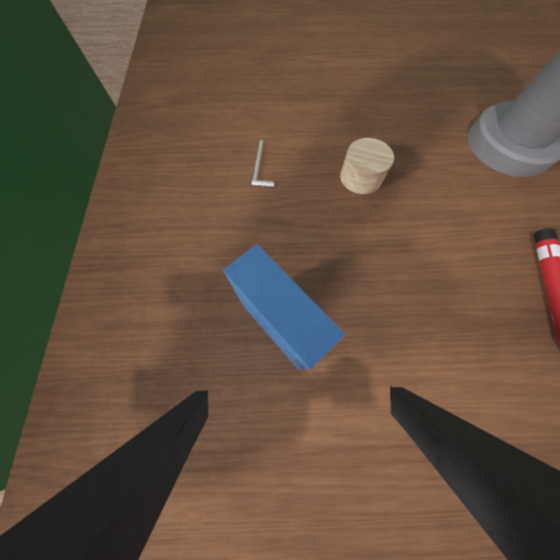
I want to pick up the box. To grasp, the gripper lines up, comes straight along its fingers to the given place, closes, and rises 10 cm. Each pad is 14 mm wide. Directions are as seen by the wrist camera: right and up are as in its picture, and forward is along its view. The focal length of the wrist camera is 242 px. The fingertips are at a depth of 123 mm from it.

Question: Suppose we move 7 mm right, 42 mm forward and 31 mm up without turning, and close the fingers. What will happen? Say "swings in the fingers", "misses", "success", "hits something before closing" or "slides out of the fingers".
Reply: success

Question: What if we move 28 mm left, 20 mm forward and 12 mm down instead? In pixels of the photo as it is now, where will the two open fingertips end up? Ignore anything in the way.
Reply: [170, 405] and [326, 403]

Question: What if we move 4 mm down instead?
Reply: [208, 410] and [390, 407]

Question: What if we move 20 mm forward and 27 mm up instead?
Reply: [218, 339] and [375, 337]
